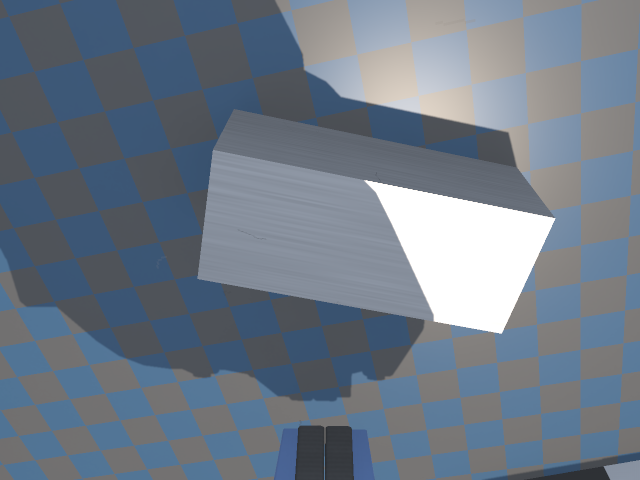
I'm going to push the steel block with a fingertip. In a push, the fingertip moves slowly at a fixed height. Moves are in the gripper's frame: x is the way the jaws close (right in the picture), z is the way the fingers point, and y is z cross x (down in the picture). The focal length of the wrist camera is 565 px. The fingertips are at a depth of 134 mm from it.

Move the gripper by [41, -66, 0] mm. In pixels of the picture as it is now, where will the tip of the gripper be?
[556, 201]

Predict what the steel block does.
It slides, and turns counterclockwise by about 50° (seen from above).
